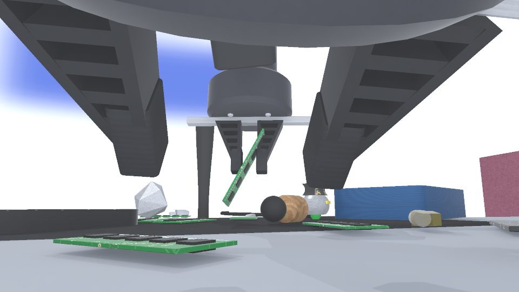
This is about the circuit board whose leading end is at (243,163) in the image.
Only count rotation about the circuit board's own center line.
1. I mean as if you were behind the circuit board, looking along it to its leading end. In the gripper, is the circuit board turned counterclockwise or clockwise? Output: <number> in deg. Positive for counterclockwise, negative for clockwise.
+27.9
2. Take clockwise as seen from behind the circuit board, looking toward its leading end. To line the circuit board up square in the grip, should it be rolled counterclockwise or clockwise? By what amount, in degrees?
Clockwise, 27.9°
